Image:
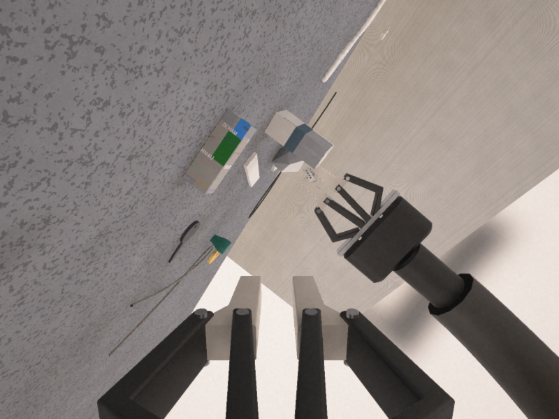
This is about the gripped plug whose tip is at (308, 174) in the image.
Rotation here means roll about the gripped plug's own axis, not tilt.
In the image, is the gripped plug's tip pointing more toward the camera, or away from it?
Toward
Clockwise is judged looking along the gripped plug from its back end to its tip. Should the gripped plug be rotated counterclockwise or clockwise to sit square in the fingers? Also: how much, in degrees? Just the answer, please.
Clockwise, 18°
